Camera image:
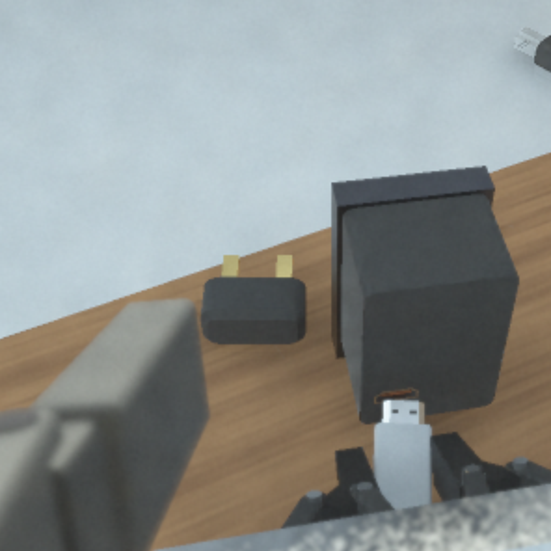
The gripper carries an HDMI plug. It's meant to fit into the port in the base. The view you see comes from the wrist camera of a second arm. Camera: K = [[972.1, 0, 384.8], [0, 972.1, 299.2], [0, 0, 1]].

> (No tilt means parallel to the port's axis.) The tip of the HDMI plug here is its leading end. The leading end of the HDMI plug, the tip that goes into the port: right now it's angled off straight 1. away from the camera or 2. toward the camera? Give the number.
2
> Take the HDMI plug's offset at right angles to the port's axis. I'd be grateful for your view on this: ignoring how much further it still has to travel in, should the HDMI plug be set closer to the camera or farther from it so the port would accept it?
farther
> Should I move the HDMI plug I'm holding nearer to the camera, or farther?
I should move it farther.
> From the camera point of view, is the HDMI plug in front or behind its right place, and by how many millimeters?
In front, 8.1 mm
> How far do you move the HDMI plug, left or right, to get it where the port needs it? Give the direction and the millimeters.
1.9 mm left
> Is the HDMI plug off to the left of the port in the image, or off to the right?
It's off to the right.
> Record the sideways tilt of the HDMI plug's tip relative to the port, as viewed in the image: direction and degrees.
Right, 15°
